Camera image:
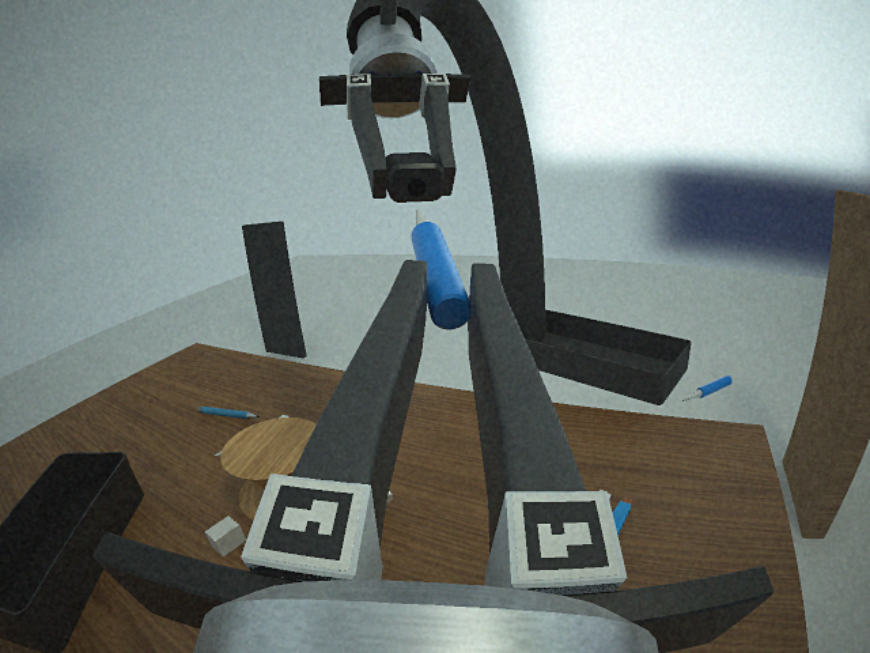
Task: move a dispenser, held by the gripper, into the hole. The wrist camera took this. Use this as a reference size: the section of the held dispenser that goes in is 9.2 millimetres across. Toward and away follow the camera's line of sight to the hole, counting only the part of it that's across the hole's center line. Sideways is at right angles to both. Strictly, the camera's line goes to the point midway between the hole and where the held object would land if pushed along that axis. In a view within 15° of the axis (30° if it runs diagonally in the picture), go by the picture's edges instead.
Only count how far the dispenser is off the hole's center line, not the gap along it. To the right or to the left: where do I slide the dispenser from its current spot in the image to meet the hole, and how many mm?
To the right, 5.2 mm

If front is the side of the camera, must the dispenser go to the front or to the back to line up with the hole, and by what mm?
To the front, 1.8 mm.

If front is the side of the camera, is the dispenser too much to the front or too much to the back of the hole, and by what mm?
Too much to the back, 1.8 mm.

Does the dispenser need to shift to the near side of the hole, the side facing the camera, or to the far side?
near

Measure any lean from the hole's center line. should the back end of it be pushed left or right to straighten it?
right
